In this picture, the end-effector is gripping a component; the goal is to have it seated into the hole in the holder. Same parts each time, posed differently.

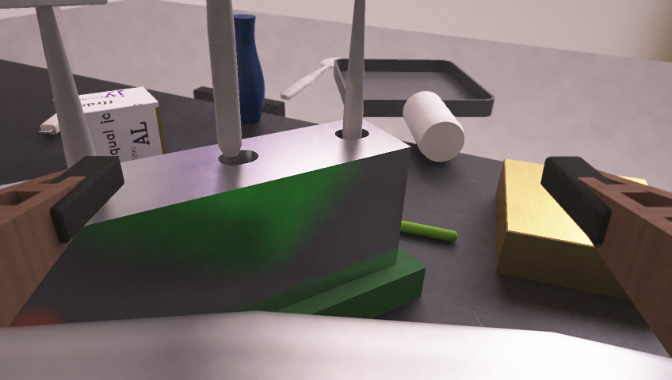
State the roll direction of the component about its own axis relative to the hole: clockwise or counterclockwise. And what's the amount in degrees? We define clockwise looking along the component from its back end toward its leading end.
clockwise, 15.1 degrees

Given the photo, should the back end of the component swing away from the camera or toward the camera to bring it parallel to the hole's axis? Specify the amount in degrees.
0.0 degrees
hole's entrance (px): (238, 157)
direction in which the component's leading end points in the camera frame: [-0.04, 0.87, 0.49]
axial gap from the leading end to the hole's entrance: 0.7 mm

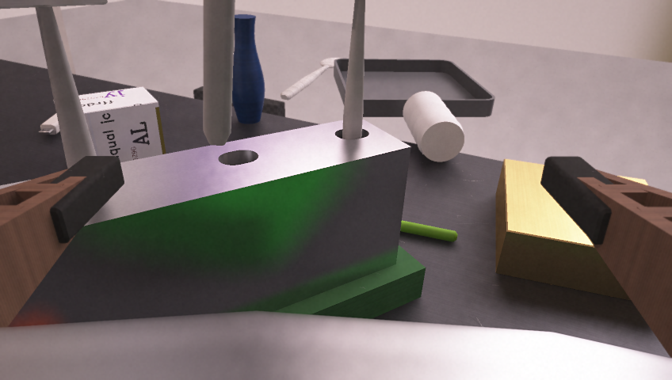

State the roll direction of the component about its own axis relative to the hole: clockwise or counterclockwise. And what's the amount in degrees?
clockwise, 24.3 degrees

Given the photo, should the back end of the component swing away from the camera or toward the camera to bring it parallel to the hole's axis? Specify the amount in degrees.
away, 2.5 degrees
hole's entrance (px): (238, 157)
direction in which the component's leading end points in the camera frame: [-0.14, 0.85, 0.51]
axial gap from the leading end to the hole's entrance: 12.5 mm

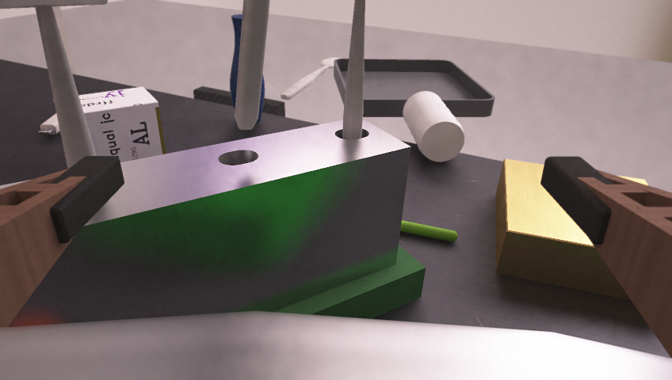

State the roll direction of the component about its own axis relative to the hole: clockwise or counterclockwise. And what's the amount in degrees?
0.0 degrees

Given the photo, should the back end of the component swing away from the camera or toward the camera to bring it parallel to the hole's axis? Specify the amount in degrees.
toward, 2.8 degrees
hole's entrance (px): (238, 157)
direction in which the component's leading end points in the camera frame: [-0.16, 0.89, 0.42]
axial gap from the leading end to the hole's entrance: 10.5 mm

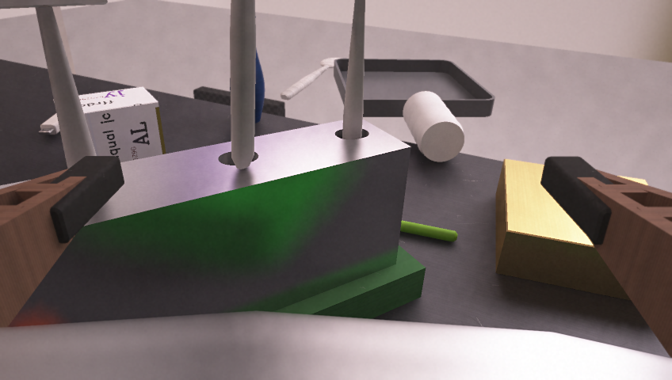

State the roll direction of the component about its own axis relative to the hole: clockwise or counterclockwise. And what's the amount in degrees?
counterclockwise, 20.4 degrees

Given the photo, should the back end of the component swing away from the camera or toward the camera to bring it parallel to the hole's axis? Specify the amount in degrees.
away, 4.5 degrees
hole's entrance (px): (238, 157)
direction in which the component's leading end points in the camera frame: [-0.11, 0.83, 0.55]
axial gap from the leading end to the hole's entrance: 0.8 mm
